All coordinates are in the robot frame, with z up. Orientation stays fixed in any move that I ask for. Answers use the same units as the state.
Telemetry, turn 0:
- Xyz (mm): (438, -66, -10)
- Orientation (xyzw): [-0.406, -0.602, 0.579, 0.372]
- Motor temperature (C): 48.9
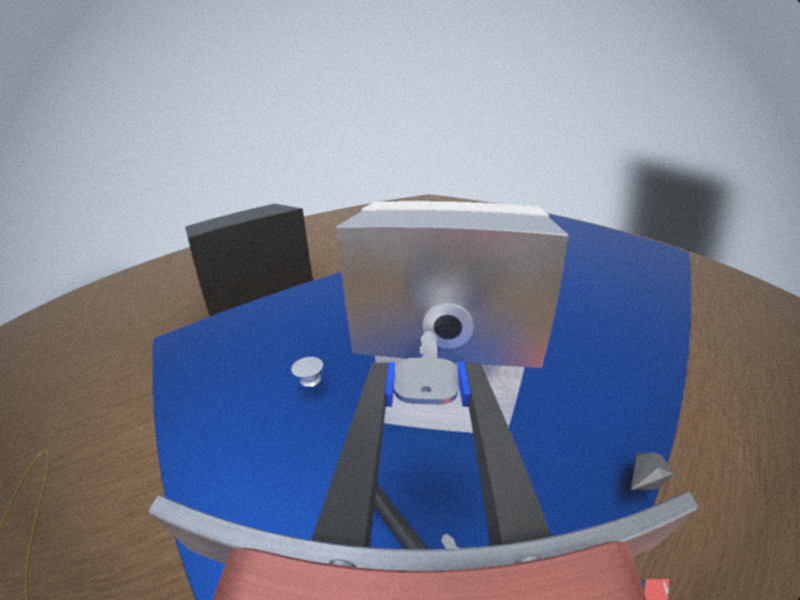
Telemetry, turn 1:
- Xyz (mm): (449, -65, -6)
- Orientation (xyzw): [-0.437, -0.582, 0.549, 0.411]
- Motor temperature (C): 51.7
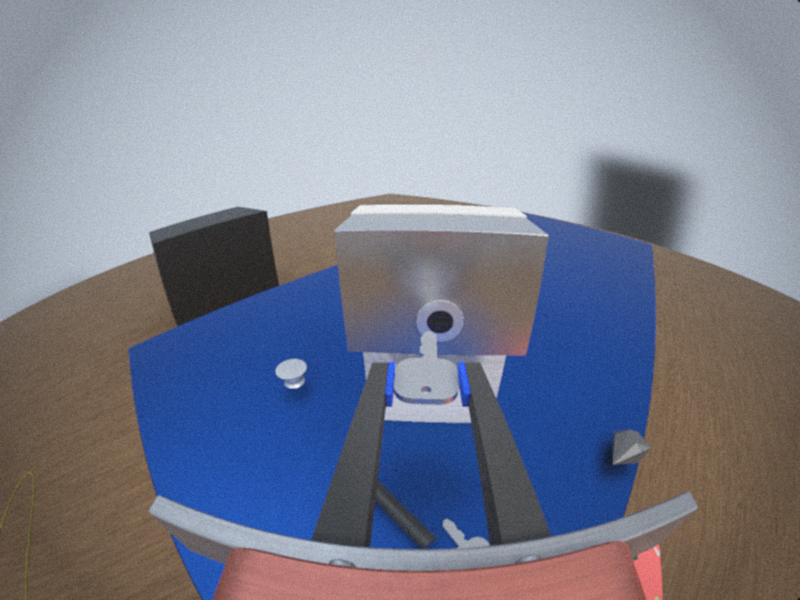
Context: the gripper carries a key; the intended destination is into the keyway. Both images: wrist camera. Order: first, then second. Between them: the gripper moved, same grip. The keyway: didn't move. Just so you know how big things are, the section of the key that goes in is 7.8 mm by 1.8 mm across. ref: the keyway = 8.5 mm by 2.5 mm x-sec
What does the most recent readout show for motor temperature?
51.7 C
